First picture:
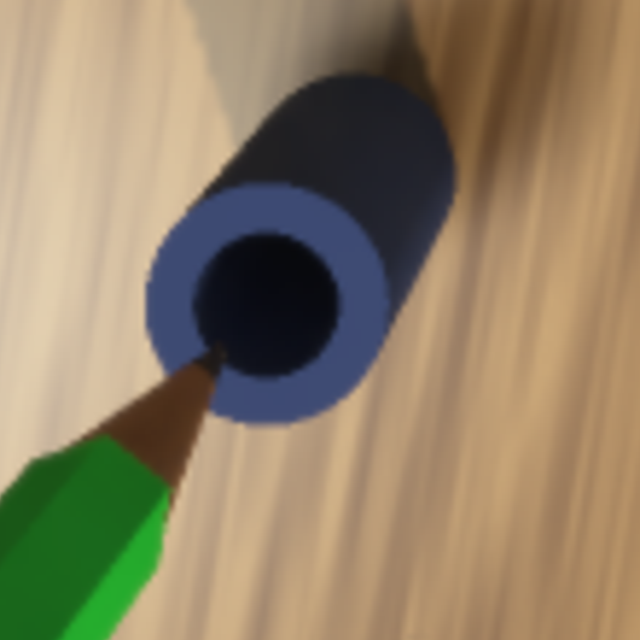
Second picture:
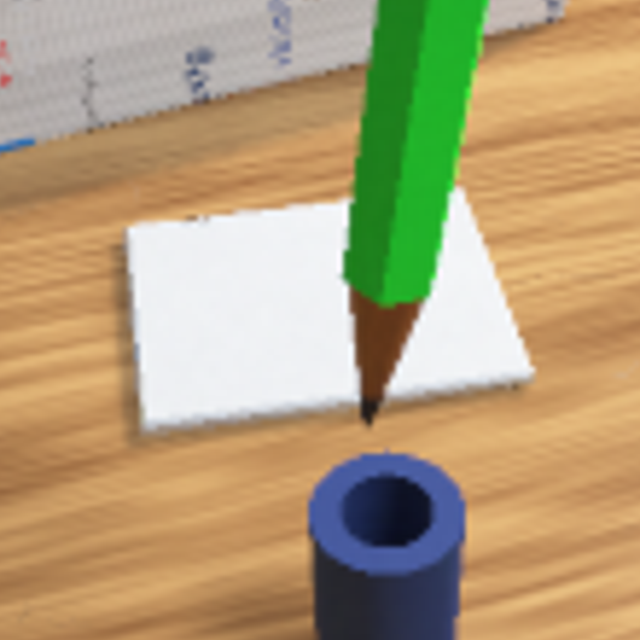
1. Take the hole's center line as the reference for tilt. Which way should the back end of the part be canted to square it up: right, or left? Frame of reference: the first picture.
It should be canted right.
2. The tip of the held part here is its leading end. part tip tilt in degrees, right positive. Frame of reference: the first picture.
4.7
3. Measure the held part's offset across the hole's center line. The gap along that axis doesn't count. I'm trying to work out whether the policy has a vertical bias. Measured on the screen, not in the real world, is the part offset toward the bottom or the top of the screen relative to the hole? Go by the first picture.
Top
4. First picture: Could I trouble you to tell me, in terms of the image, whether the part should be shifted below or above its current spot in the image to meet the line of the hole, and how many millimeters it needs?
Below, 1.8 mm
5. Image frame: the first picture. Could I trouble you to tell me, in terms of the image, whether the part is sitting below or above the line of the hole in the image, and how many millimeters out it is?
Above, 1.8 mm
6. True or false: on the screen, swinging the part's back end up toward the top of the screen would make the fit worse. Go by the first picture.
False
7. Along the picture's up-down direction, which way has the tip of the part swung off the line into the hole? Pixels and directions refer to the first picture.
Upward
